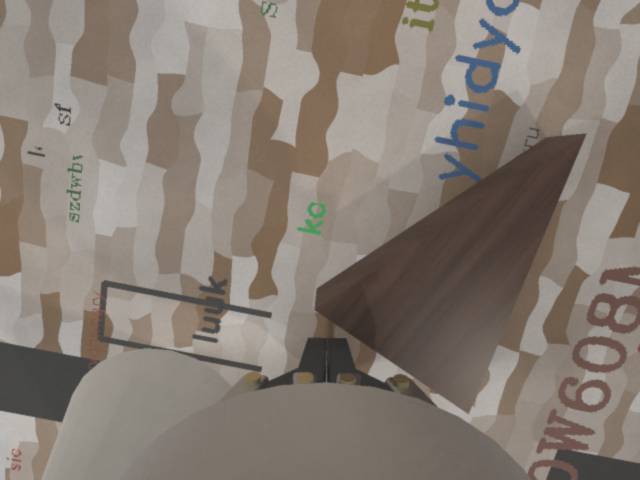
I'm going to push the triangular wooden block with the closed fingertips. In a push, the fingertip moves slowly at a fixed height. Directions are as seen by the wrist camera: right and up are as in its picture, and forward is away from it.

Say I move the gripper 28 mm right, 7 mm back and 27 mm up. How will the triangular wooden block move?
It slides, and turns clockwise by about 15° (seen from above).
